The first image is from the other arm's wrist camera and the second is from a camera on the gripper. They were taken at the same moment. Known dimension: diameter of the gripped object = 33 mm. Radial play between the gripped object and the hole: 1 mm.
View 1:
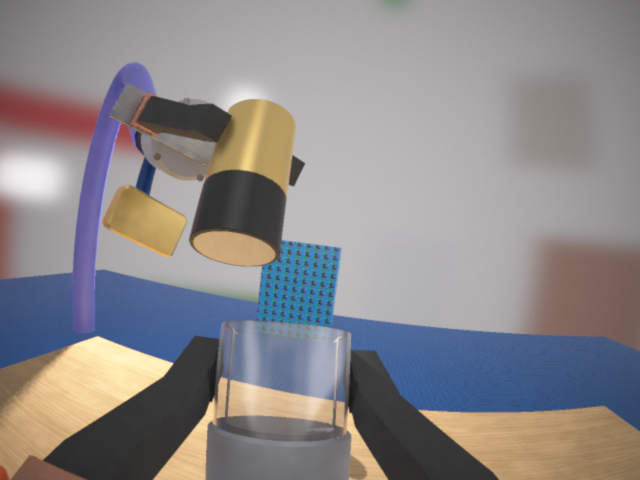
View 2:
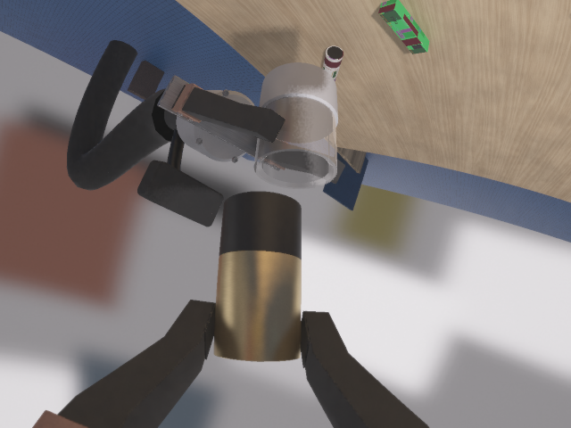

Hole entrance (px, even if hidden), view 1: (286, 331)
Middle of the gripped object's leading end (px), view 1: (233, 250)
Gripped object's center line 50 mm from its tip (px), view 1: (255, 143)
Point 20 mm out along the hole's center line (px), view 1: (290, 273)
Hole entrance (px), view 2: (295, 171)
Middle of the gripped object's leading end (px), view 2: (262, 207)
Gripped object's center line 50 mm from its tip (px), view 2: (257, 328)
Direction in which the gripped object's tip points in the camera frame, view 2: [0.02, -0.93, 0.37]
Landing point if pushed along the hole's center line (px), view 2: (267, 153)
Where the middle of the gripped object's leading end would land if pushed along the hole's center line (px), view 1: (223, 325)
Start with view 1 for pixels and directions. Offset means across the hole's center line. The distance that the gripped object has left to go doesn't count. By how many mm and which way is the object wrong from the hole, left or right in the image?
20.6 mm left
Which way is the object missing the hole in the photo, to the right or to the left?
It's missing it to the left.
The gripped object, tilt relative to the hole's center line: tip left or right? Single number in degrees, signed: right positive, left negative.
-1
